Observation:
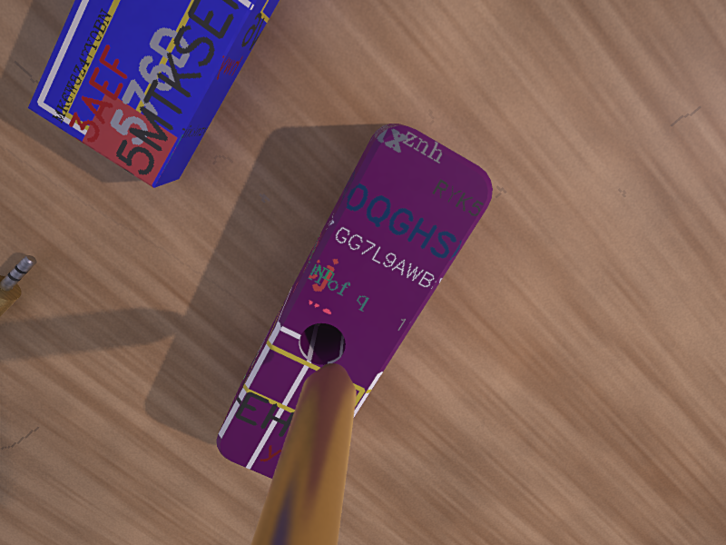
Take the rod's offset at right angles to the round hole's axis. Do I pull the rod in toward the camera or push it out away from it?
Push it out away from the camera, 0.9 mm.

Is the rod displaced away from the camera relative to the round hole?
No

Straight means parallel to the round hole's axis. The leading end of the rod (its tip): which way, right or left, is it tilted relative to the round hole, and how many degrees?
Right, 3°

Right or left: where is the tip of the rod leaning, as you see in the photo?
right

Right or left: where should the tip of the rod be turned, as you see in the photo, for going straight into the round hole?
left

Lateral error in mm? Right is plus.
3.7 mm
